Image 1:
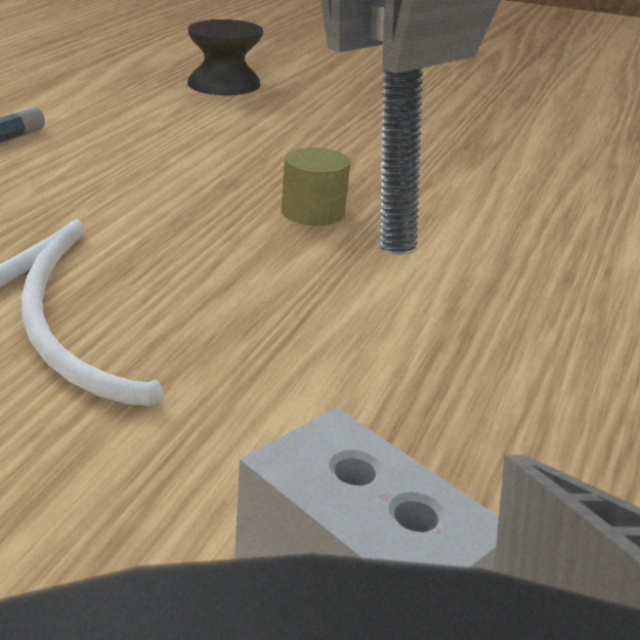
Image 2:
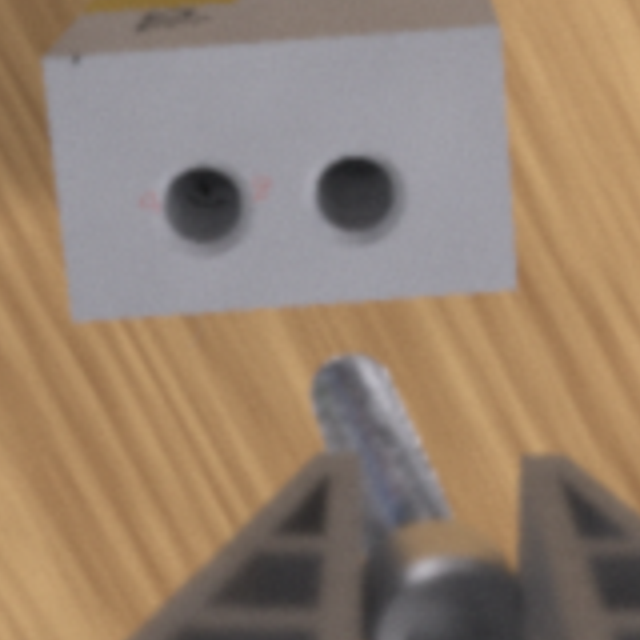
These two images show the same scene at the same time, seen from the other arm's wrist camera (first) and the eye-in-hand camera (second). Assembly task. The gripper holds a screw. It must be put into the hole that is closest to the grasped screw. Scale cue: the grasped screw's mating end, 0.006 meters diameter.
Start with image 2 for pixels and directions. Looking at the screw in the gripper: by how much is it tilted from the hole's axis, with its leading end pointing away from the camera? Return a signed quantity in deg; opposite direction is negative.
-1

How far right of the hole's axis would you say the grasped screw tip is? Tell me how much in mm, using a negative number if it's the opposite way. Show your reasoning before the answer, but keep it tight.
Leading end at (349, 390), hole at (354, 196)
Gap along the axis ≈ 43.0 mm
Pushed straight in, it lands at (355, 228)
Its miss has a component of 1.6 px right
Scale that way ≈ 10.86 px/mm
Offset = 1.6 / 10.86 = 0.1 mm
Answer: 0.1

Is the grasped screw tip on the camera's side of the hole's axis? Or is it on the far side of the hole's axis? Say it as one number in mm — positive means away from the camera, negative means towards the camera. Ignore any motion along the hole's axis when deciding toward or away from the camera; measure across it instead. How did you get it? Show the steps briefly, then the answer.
Image 2: leading end at (349, 390), hole at (354, 196)
Image 1: leading end at (398, 249), hole at (355, 467)
Let g be the gap along the axis, d the offset away from image 2's camera, and s the offset to the right in image 2
s ≈ 0.1 mm
In image 2 it looks 13.8 mm out along the axis: 0.25 g + 0.97 d = 13.8
In image 1 it looks 34.3 mm out along the axis: 0.76 g + 0.46 d + 0.45 s = 34.3
Solving: g = 43.2 mm, d = 3.1 mm
Answer: 3.1

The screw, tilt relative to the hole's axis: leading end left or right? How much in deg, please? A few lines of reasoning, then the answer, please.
Leading end at (349, 390)
30 mm back along its center line: (426, 579)
If it were straight, that would be at (343, 573)
The difference has a component of 83.5 px right
At about 17.55 px/mm, that's 83.5 / 17.55 = 4.8 mm
Its tail end leans asin(4.8 / 30) = 9° that way, so its leading end points left
Answer: left, 9°
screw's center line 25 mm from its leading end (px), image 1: (402, 87)
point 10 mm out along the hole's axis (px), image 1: (361, 423)
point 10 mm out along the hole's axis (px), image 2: (353, 226)
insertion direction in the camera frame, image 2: [-0.01, -0.22, 0.98]
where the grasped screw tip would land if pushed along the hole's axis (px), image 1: (367, 461)

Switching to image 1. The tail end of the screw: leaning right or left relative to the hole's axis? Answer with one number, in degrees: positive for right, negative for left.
-6

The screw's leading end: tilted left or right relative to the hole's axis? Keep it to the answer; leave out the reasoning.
right
